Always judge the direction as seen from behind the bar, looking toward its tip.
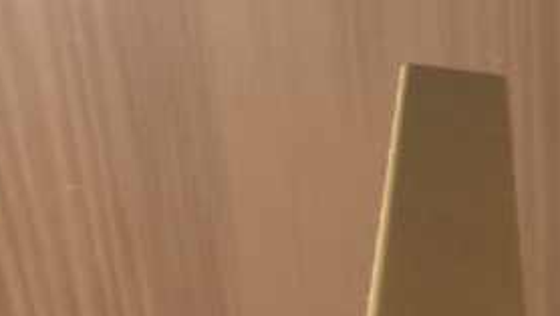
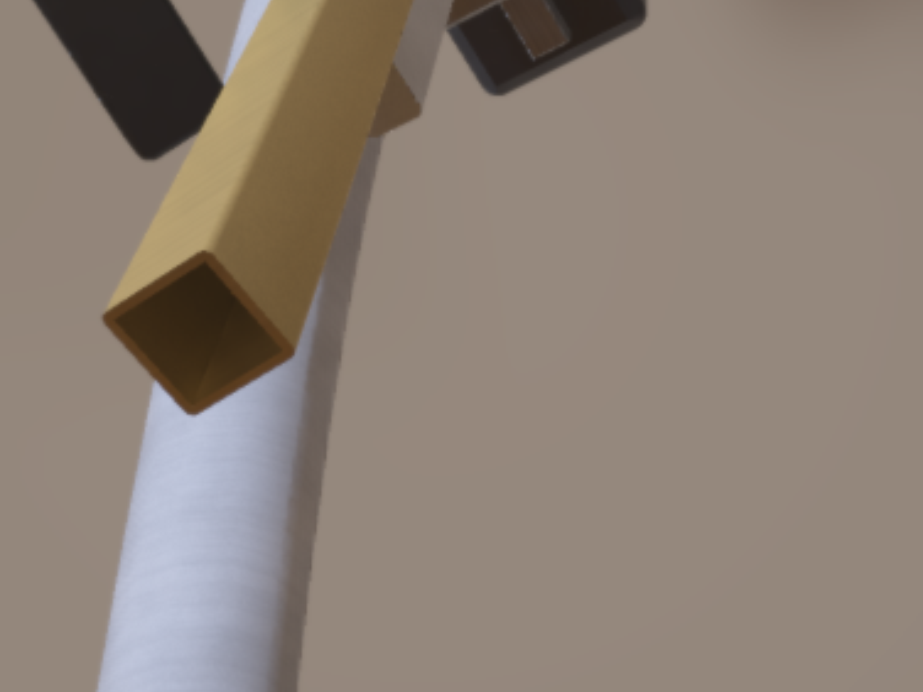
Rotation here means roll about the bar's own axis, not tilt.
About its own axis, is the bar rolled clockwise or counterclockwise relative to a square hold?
Clockwise
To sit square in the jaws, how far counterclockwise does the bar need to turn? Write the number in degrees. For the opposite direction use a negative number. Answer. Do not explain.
5.7
